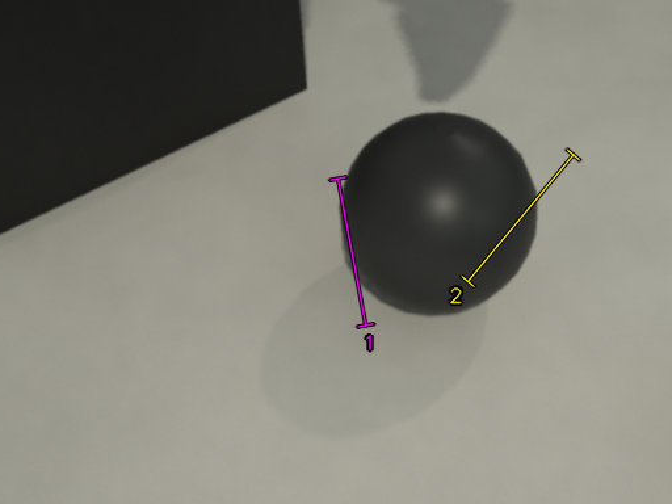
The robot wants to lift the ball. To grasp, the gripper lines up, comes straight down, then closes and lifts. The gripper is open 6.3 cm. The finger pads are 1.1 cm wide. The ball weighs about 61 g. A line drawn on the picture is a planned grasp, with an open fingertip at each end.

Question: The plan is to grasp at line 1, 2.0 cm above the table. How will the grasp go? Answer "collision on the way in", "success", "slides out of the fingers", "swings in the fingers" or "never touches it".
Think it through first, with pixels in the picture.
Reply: Open fingertips: (337, 178) and (365, 325)
Way in: clear.
The fingers overlap it by 2.8 cm from their tips.
They meet a corner or a slope.
That's too steep for friction to hold.
Answer: slides out of the fingers
